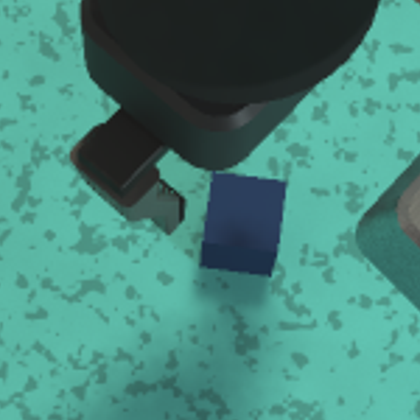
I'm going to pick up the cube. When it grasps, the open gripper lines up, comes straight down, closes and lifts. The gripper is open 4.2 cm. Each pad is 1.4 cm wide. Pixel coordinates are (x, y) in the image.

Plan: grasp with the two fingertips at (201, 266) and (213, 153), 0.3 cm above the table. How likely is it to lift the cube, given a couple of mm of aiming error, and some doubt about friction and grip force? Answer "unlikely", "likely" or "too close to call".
too close to call
